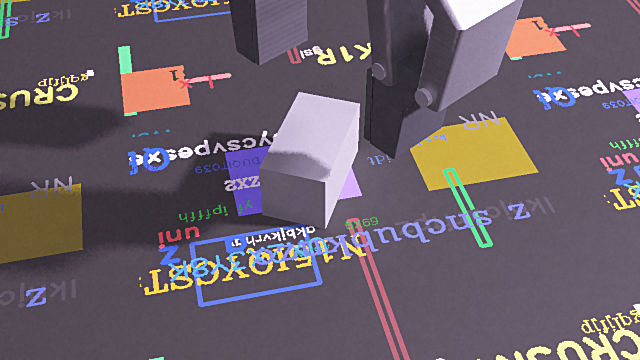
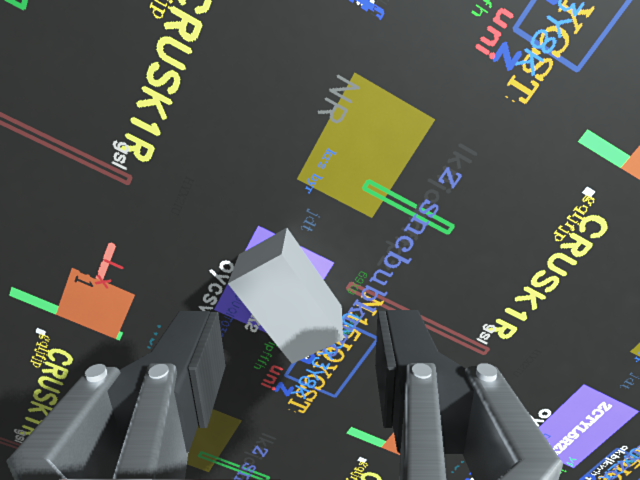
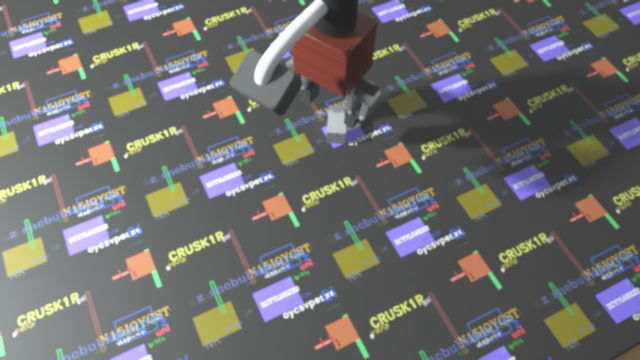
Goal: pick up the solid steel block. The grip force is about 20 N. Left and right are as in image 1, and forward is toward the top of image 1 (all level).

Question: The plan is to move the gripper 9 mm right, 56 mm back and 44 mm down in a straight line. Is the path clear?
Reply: No
